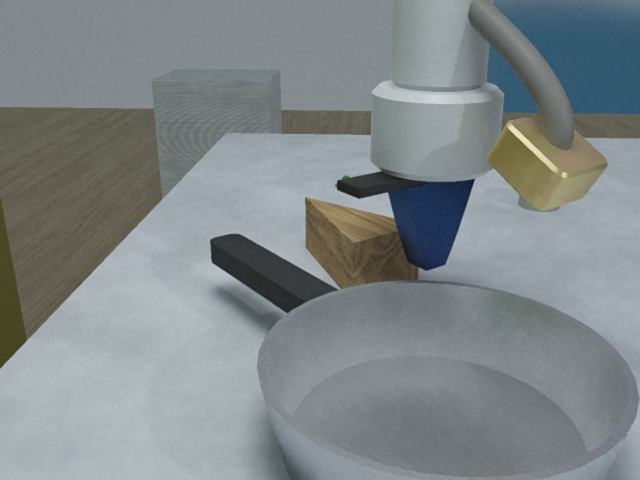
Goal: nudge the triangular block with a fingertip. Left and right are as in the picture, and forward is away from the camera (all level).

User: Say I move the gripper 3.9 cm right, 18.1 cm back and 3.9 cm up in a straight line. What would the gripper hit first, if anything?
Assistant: The pan
